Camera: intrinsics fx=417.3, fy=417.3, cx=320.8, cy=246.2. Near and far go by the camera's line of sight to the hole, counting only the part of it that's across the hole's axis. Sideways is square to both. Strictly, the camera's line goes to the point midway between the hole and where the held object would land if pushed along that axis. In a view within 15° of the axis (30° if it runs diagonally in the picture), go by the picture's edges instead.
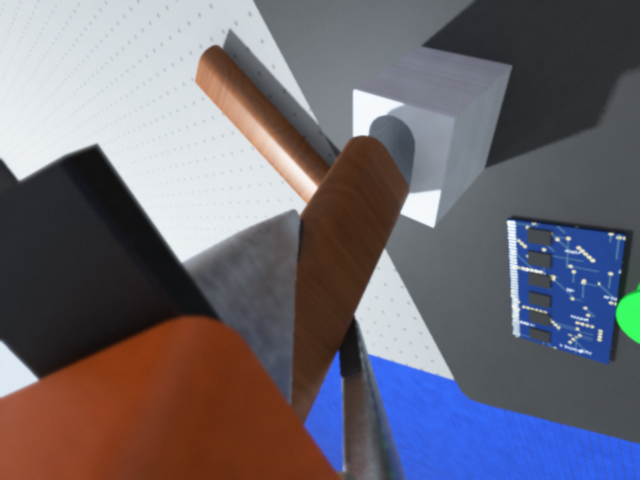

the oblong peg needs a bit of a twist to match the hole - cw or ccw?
cw

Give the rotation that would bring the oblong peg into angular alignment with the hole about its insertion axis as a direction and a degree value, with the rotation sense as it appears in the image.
clockwise 31 deg

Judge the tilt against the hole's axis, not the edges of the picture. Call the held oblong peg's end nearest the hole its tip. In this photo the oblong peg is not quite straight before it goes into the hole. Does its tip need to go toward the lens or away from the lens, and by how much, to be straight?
Toward the lens, 4°

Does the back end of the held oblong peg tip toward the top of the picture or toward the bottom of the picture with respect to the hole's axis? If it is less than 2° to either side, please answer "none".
down

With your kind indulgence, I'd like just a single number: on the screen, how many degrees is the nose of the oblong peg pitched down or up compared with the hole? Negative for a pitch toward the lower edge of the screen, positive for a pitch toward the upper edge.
+14°

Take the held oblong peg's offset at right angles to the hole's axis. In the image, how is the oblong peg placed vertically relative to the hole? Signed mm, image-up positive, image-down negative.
-0.7 mm

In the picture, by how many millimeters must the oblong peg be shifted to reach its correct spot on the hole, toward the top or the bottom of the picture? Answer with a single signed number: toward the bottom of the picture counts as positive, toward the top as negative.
-0.7 mm

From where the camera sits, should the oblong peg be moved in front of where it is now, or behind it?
in front

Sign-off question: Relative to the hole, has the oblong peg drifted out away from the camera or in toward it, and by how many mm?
Out away from the camera, 1.0 mm
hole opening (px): (389, 158)
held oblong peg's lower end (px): (377, 171)
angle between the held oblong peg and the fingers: 37°
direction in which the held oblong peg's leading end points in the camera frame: [0.41, -0.72, 0.56]
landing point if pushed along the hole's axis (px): (389, 161)
